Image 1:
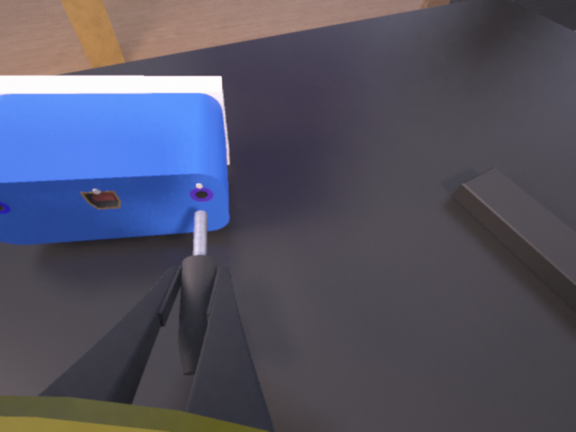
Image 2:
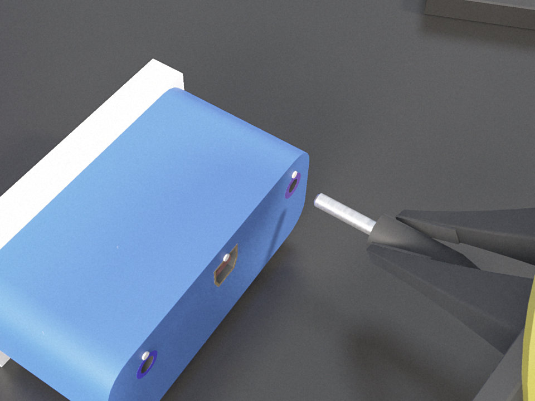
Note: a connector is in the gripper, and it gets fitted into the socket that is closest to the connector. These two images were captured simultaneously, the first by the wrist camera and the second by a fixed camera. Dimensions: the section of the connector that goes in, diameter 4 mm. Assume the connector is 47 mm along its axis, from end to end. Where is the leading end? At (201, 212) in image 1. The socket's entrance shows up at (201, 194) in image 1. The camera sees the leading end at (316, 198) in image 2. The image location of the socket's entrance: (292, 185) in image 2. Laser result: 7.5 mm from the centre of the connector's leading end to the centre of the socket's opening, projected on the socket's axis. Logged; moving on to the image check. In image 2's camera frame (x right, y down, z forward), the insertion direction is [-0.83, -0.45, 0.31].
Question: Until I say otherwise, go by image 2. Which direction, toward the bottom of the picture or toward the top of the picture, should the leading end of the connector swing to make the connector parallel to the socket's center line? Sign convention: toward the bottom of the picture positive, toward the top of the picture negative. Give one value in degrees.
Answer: 0
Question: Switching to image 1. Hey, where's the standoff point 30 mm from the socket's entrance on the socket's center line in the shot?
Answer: (199, 276)
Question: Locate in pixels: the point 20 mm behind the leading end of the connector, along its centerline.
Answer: (199, 268)
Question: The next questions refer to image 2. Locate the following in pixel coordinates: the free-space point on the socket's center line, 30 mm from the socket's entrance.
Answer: (391, 237)
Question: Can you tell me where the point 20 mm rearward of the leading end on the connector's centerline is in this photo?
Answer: (382, 233)
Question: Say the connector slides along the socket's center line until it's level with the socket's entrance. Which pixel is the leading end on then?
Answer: (292, 186)
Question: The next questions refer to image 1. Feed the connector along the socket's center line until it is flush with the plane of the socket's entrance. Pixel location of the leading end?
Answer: (201, 194)
